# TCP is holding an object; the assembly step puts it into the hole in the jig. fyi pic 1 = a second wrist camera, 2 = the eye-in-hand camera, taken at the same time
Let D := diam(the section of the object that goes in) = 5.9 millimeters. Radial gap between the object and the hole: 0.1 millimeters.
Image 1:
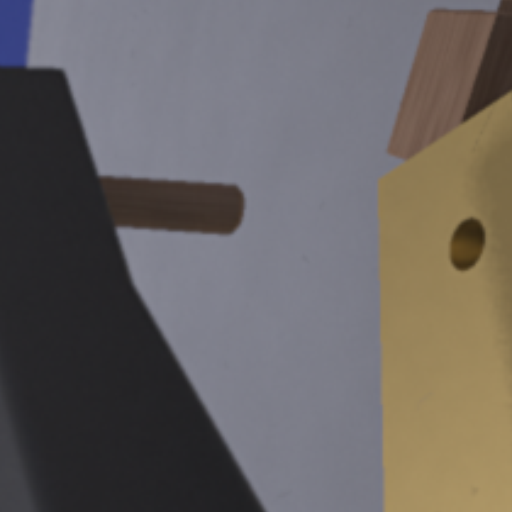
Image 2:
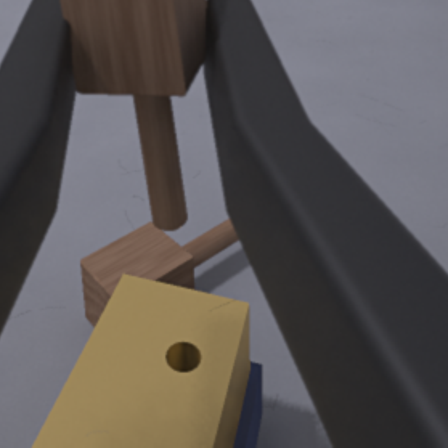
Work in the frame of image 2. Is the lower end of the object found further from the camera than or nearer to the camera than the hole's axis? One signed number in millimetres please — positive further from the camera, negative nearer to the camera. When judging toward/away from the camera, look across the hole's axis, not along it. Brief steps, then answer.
Image 2: tip at (170,222), hole at (183,356)
Image 1: tip at (238,210), hole at (466,244)
Let g be the gap along the axis, d the offset away from image 2's camera, and s the offset to the right in image 2
s ≈ -1.0 mm
In image 2 it looks 18.8 mm out along the axis: 0.68 g + 0.73 d = 18.8
In image 1 it looks -0.9 mm across the axis (down is positive): -0.75 d - 0.67 s = -0.9
Solving: g = 25.4 mm, d = 2.1 mm
=> 2.1

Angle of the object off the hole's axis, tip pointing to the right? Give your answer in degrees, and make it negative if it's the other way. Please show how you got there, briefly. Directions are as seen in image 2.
Tip at (170,222)
30 mm back along its center line: (145,54)
If it were straight, that would be at (161,53)
The difference has a component of 16.4 px to the left
At about 6.52 px/mm, that's 16.4 / 6.52 = 2.5 mm
Its tail end leans asin(2.5 / 30) = 5° that way, so its tip points to the right
=> 5
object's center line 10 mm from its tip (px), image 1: (150,204)
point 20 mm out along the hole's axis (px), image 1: (291,224)
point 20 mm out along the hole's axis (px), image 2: (178,258)
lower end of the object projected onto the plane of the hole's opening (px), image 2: (177,346)
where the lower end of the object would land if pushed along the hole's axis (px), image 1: (456,235)
